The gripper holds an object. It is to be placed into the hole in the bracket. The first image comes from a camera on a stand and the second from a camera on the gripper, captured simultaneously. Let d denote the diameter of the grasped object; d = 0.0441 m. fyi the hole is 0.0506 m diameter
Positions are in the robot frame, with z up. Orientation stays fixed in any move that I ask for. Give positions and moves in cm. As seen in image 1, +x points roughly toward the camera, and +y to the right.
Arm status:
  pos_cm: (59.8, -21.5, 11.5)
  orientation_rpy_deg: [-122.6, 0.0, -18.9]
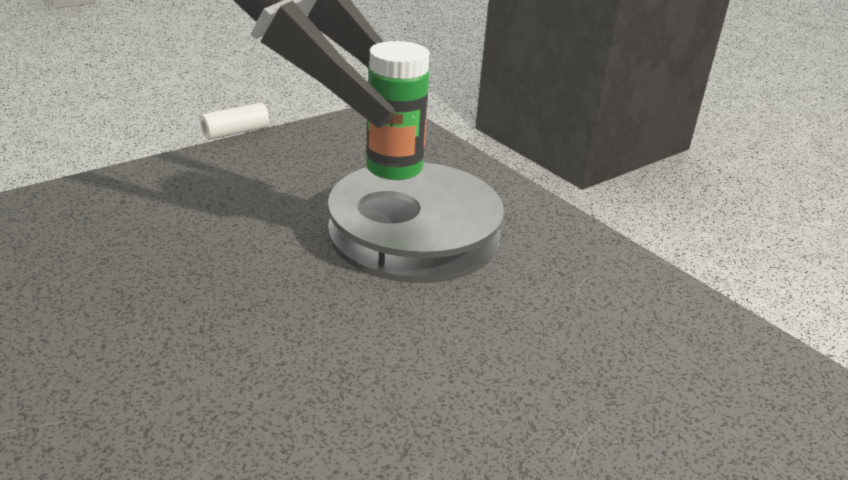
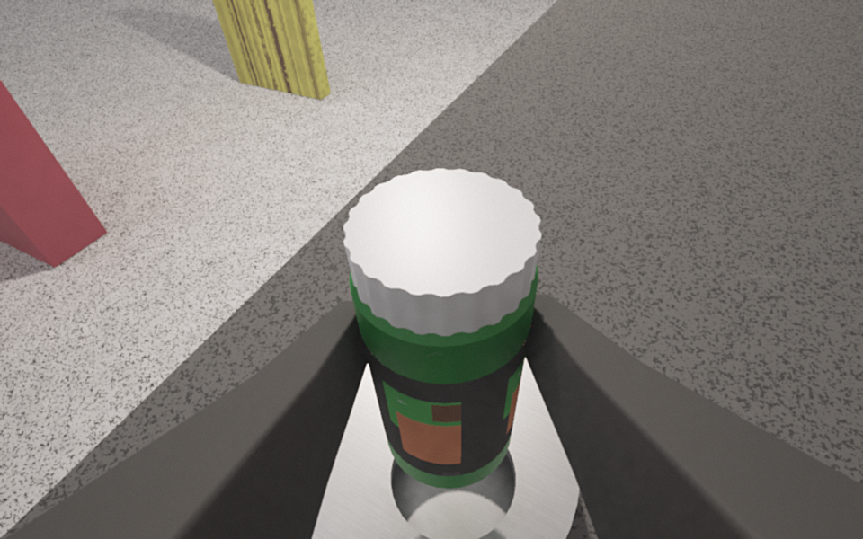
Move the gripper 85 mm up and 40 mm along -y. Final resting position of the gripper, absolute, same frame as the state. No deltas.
(59.8, -25.5, 20.0)
